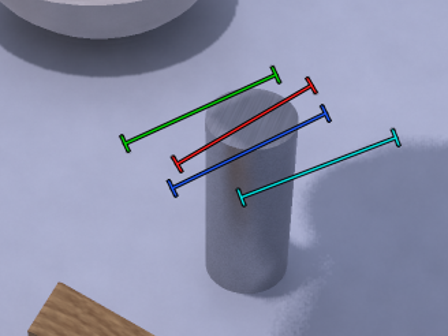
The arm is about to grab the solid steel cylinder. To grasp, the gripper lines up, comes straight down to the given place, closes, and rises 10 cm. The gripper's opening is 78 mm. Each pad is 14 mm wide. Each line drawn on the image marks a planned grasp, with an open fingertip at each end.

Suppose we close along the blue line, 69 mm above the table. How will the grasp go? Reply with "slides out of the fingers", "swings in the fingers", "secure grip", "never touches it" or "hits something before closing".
secure grip
